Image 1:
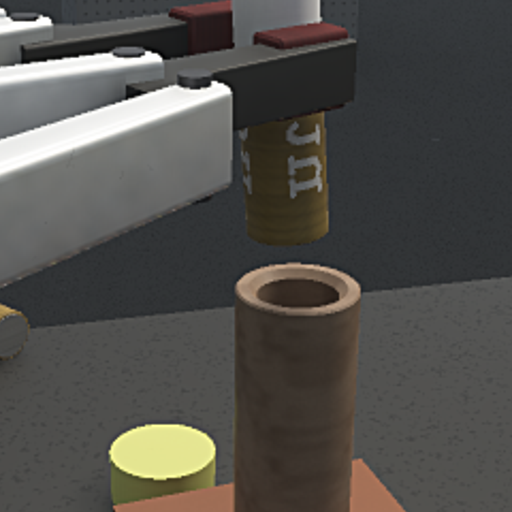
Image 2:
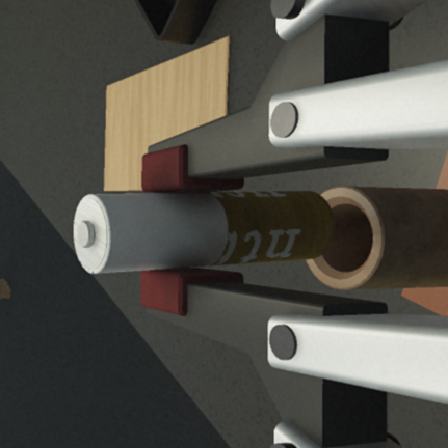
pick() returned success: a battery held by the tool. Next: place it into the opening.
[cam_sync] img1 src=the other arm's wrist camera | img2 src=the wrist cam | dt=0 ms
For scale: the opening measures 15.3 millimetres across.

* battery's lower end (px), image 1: (287, 232)
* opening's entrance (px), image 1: (298, 287)
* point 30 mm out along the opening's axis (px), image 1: (303, 128)
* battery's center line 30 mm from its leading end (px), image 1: (278, 63)
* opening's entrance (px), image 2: (338, 237)
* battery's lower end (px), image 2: (307, 225)
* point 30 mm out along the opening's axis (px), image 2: (219, 237)
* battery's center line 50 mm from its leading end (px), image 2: (89, 233)
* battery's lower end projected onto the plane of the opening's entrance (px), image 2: (358, 225)
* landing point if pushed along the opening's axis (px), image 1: (285, 299)
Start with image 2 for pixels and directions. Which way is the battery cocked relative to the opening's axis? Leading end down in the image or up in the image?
up
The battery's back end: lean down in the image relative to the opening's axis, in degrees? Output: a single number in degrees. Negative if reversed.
+2
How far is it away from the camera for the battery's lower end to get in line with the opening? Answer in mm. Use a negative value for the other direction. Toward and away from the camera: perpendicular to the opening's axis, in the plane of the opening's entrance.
+5
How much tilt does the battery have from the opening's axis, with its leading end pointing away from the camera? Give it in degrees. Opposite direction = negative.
+4
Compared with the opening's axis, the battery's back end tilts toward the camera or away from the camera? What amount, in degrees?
toward, 4°
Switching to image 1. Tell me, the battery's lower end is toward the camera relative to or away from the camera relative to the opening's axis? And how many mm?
toward, 6 mm
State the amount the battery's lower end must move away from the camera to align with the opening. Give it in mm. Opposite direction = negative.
+6
